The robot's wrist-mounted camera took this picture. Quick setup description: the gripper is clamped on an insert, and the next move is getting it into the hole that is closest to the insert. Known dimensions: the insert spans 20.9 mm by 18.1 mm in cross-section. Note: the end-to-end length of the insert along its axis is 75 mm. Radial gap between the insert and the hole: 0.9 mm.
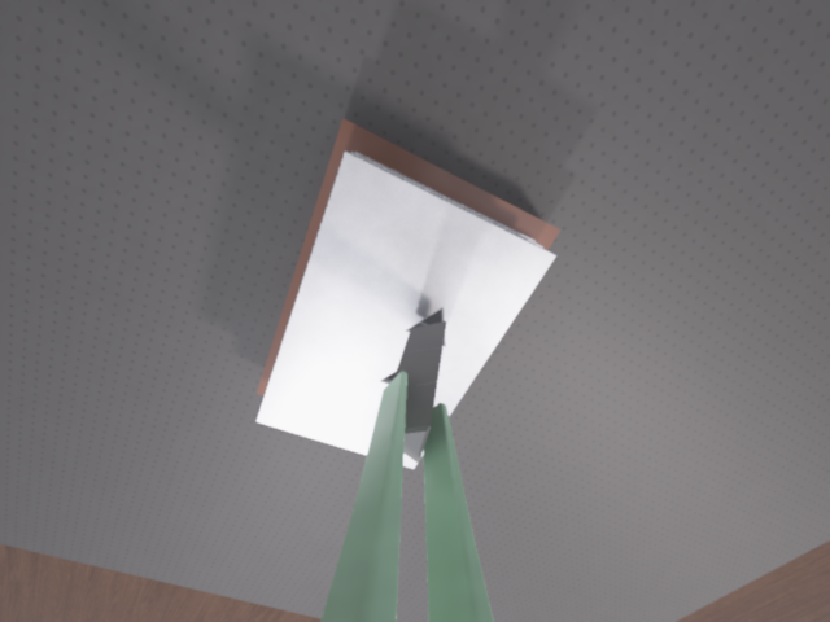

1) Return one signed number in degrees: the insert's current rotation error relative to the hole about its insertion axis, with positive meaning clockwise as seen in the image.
17

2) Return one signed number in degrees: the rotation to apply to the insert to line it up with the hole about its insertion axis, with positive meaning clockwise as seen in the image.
-17

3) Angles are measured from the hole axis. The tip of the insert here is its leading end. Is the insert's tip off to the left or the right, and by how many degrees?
The right, 10°
